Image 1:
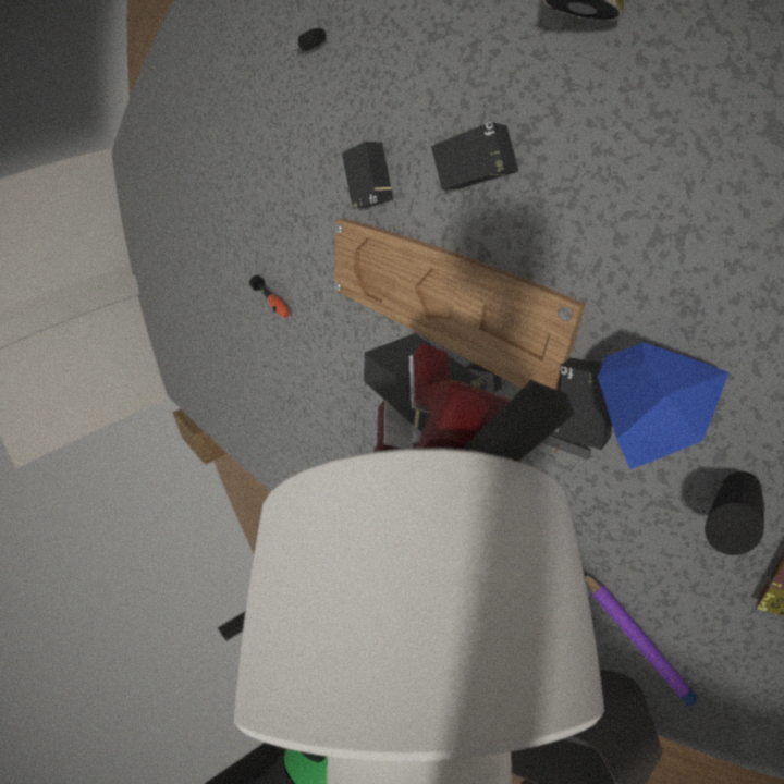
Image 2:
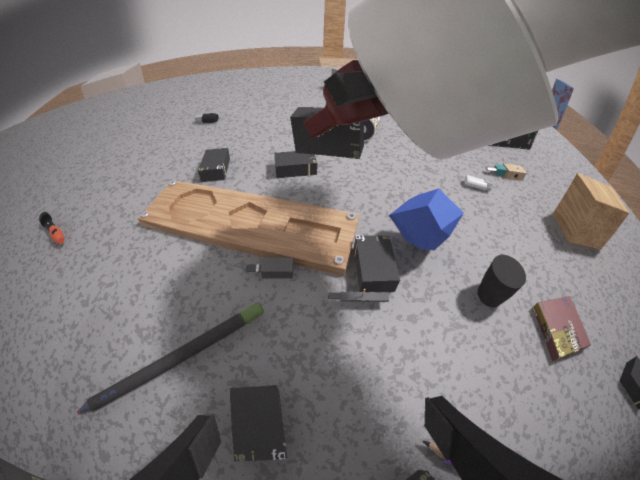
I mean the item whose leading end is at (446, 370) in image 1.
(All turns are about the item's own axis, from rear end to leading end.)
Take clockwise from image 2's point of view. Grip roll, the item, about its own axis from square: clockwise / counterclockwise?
Counterclockwise

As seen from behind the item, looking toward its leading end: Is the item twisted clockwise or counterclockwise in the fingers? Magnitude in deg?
Counterclockwise, 20°

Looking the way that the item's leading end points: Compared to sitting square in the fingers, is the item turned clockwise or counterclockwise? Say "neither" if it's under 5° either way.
Counterclockwise
